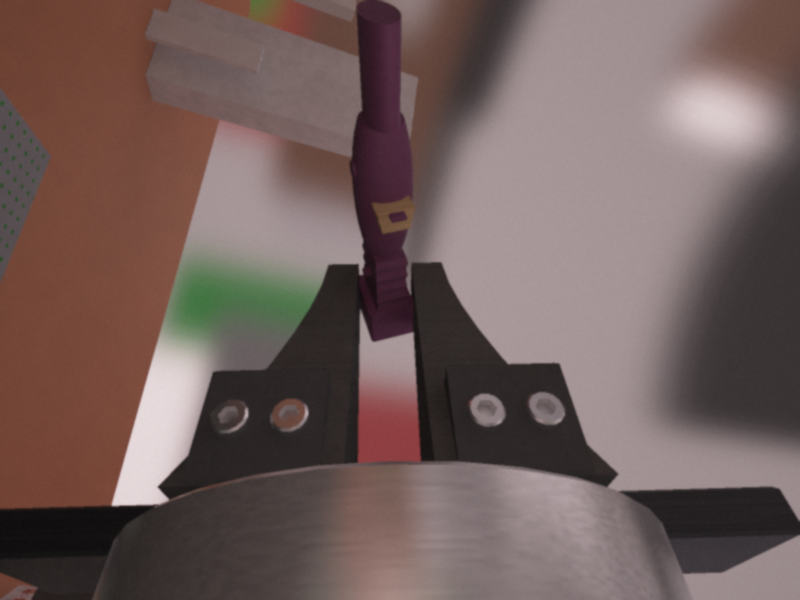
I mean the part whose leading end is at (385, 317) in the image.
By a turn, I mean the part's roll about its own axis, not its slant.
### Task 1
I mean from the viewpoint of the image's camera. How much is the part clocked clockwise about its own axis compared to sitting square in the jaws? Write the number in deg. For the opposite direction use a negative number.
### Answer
-15.6
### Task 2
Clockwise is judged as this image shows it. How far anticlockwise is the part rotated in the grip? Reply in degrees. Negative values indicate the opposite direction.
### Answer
+15.6
